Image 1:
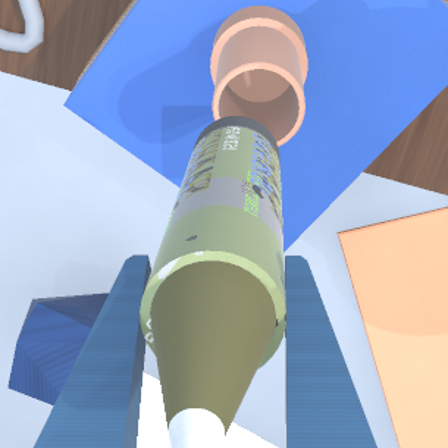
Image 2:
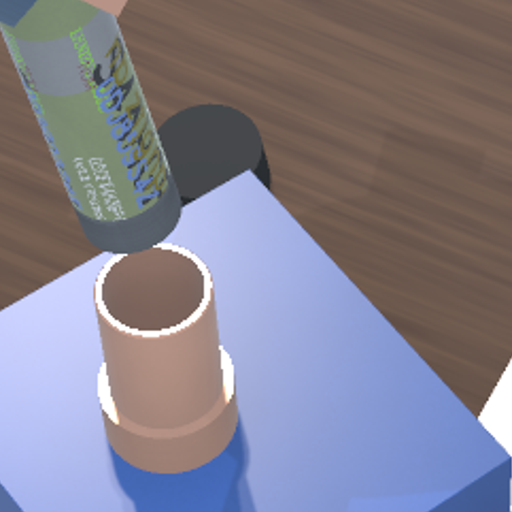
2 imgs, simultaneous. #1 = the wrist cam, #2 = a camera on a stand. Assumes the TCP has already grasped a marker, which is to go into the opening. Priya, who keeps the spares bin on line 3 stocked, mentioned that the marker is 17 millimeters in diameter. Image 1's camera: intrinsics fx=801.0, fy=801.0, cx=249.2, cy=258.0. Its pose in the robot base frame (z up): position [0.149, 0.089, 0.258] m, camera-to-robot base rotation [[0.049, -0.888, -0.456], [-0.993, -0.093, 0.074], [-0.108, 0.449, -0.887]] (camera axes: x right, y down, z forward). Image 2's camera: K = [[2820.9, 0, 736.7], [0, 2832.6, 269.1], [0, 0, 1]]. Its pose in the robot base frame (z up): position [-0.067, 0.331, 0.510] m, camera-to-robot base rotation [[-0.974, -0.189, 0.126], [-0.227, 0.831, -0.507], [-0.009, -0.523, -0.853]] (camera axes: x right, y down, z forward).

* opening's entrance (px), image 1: (258, 108)
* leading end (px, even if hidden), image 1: (236, 157)
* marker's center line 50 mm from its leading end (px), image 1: (222, 253)
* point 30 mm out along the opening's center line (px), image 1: (258, 164)
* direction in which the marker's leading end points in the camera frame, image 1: [0.02, -0.38, 0.92]
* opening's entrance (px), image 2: (153, 289)
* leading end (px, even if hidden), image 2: (133, 217)
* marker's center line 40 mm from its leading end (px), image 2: (72, 60)
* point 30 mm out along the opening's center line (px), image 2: (139, 185)
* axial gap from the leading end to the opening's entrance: 26 mm
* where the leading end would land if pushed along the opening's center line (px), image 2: (146, 308)
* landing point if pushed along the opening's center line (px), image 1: (239, 108)
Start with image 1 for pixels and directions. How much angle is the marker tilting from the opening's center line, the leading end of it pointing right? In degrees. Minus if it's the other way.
+1
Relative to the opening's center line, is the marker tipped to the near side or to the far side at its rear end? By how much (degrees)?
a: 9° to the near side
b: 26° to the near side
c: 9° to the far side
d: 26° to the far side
a
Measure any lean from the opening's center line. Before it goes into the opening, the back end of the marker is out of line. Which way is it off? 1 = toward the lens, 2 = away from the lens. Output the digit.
1
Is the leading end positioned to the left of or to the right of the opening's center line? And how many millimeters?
left, 4 mm
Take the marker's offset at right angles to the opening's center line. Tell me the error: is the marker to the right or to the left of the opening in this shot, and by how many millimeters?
To the left, 4 millimeters
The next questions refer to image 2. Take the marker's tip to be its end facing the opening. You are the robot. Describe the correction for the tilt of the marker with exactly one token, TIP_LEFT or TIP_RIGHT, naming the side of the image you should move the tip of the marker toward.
TIP_LEFT
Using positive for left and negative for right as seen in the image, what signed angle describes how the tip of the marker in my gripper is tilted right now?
-8°
